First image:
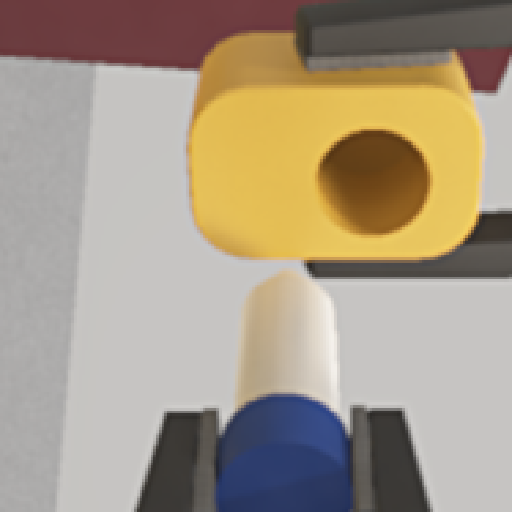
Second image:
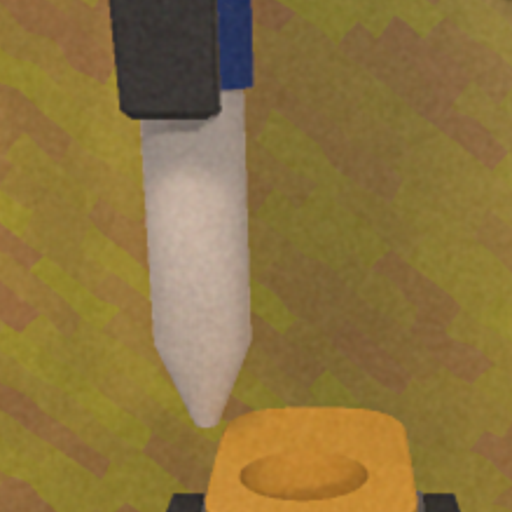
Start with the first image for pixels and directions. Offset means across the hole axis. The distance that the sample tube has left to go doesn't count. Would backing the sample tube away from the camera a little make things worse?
Yes
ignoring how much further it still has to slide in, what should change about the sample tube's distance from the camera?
make it closer
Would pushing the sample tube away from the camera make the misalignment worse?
Yes
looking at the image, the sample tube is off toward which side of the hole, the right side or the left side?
the left side
